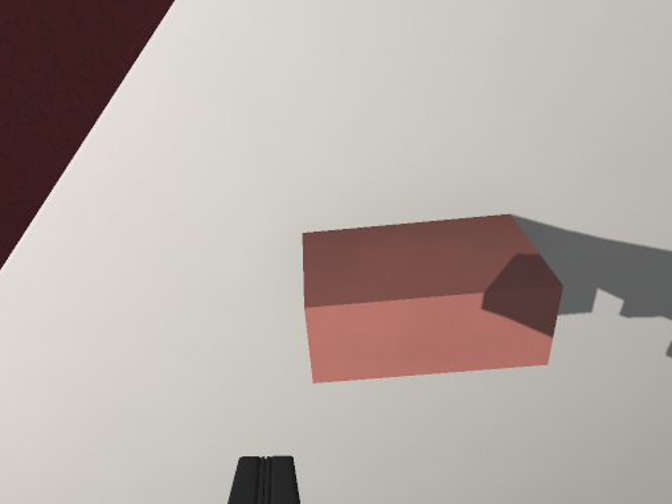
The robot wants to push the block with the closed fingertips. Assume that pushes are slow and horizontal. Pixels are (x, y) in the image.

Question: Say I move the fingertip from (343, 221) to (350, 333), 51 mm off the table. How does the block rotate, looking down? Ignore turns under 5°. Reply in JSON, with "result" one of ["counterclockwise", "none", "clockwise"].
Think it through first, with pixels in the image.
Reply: In the image, it goes mostly down.
The center of mass is at (416, 294). Projected to the push's height, it's at (421, 309).
The push's line passes left of the center of mass.
Pushing down, left of the center of mass, turns it counterclockwise.
Answer: {"result": "counterclockwise"}
